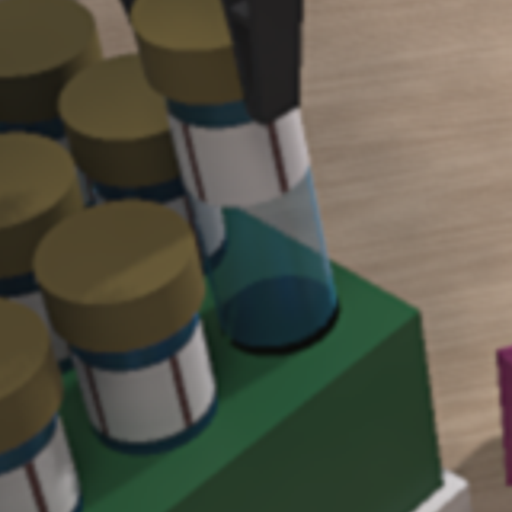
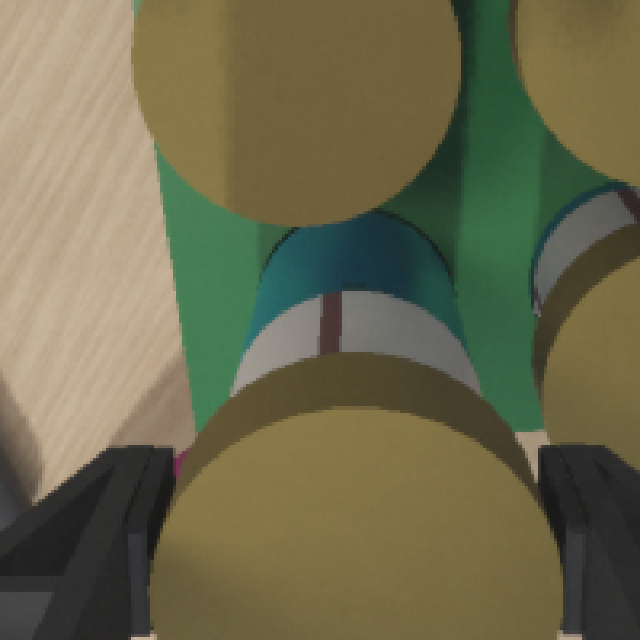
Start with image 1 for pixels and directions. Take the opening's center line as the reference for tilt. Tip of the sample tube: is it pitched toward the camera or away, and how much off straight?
Toward, 2°
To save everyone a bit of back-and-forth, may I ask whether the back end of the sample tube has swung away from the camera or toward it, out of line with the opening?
Away
